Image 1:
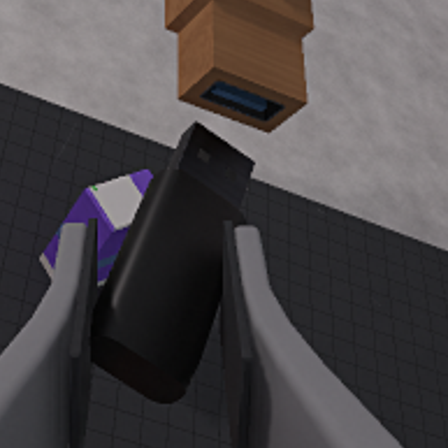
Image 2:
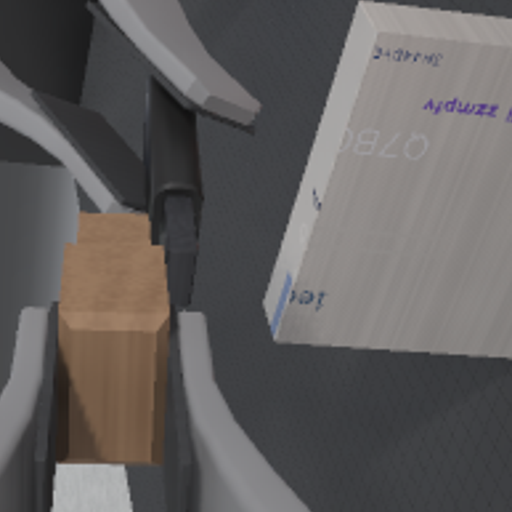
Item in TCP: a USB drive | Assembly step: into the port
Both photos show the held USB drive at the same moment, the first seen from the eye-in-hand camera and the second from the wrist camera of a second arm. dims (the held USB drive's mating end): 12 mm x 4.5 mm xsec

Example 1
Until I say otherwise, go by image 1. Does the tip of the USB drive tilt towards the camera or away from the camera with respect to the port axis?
Away
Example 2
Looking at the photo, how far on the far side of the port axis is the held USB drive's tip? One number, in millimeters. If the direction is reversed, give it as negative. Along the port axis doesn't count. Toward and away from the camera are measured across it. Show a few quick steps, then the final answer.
Image 1: tip at (219, 147), port at (242, 101)
Image 2: tip at (178, 279), port at (112, 269)
Let g be the gap along the axis, d the offset away from image 1's camera, and s the offset to the right in image 1
s ≈ -4.0 mm
In image 1 it looks 7.2 mm out along the axis: 0.82 g + 0.58 d + 0.01 s = 7.2
In image 2 it looks -1.5 mm out along the axis: 0.42 g - 0.55 d - 0.72 s = -1.5
Solving: g = 2.1 mm, d = 9.5 mm
So: 9.5
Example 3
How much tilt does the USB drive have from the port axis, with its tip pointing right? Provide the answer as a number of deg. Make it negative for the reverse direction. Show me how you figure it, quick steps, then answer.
Tip at (219, 147)
30 mm back along its center line: (163, 292)
If it were straight, that would be at (223, 324)
The difference has a component of 58.2 px left
At about 7.05 px/mm, that's 58.2 / 7.05 = 8.3 mm
Its back end leans asin(8.3 / 30) = 16° that way, so its tip points right
So: 16
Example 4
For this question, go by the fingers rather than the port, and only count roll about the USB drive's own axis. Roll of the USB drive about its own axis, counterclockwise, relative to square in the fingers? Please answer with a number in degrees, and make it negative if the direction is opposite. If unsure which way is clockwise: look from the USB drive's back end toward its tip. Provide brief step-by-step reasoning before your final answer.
Across its tip, its midline runs from (189, 126) to (248, 168)
Square in the fingers, that would run from (183, 138) to (255, 156)
So it's rolled about 31° clockwise
So: -31
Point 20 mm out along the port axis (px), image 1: (247, 215)
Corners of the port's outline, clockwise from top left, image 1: (201, 96), (218, 81), (283, 106), (265, 120)
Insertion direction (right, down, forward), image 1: [0.01, -0.79, 0.61]
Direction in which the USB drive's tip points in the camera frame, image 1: [0.30, -0.61, 0.73]
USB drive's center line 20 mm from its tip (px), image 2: (172, 189)
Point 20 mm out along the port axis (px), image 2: (112, 217)
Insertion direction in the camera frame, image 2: [0.00, 0.32, -0.95]
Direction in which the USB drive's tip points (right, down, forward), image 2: [0.01, 0.63, -0.78]
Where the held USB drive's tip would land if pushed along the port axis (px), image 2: (179, 285)
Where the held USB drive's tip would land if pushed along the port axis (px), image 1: (218, 136)
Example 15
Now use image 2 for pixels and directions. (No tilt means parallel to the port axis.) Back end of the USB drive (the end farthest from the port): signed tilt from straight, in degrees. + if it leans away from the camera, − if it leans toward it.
-21°
